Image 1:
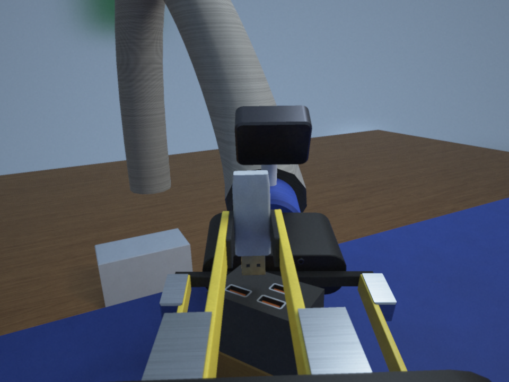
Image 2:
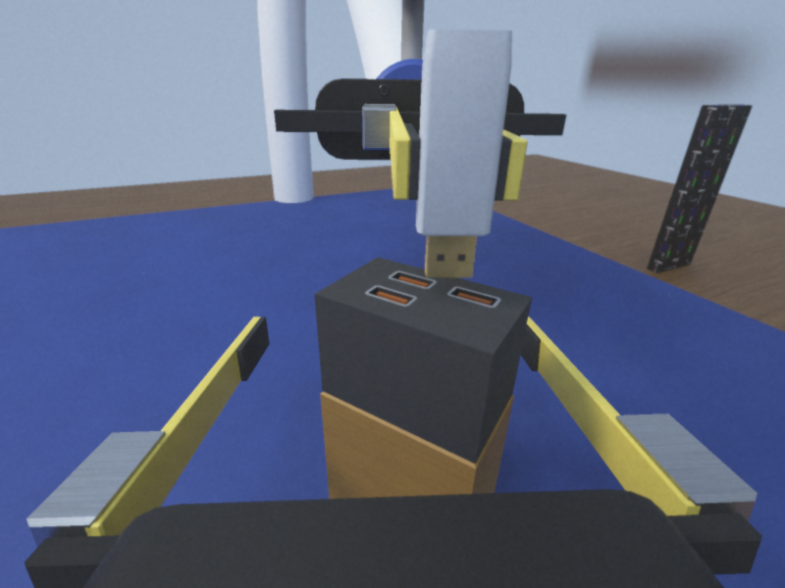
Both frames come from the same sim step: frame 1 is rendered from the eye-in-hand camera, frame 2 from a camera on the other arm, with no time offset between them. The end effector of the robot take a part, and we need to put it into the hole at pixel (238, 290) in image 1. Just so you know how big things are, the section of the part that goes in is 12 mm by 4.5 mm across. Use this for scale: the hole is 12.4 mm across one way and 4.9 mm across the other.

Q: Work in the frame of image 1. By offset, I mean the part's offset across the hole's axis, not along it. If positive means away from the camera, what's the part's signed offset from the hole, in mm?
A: +2.8 mm

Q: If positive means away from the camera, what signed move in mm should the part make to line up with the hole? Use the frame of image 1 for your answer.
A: -2.8 mm

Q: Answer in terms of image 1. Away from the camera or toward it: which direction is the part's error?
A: Away from the camera.

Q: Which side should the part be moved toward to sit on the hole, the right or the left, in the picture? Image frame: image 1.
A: left

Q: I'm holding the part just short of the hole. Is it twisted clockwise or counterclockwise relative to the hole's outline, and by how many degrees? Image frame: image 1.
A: Counterclockwise, 33 degrees.

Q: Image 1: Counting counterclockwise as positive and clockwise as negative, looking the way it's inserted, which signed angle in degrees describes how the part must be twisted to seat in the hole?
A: -33°

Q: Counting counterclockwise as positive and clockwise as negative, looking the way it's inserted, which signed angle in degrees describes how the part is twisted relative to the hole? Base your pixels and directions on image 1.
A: 33°
